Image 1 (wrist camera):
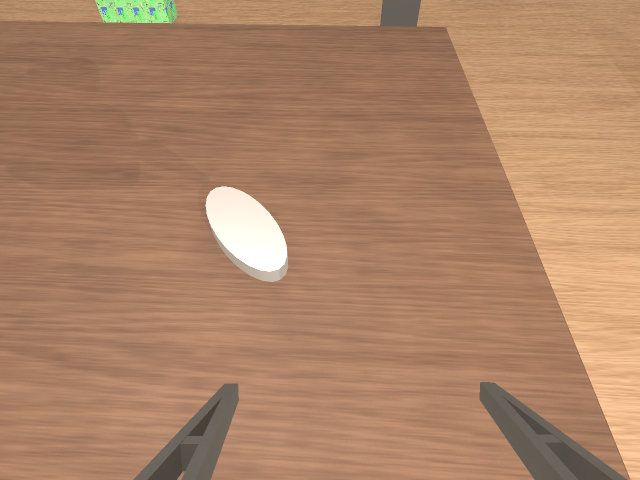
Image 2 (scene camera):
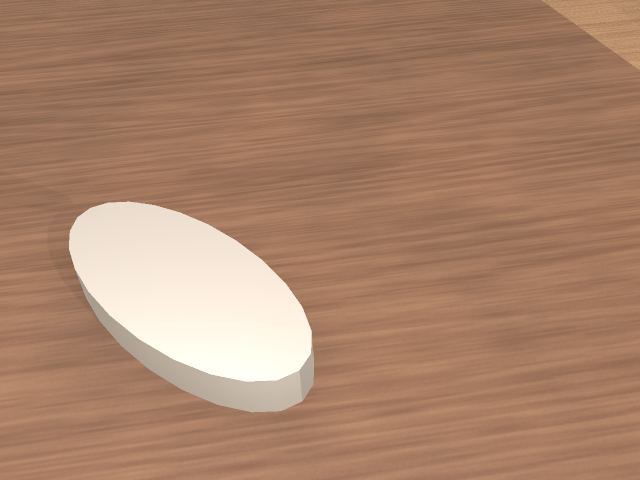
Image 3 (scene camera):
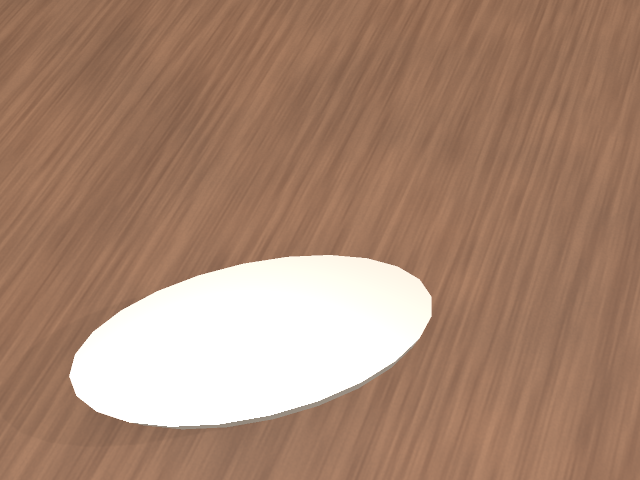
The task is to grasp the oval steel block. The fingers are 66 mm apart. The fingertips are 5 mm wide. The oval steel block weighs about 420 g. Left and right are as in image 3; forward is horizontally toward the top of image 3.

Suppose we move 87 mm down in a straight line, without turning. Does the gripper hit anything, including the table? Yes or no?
No
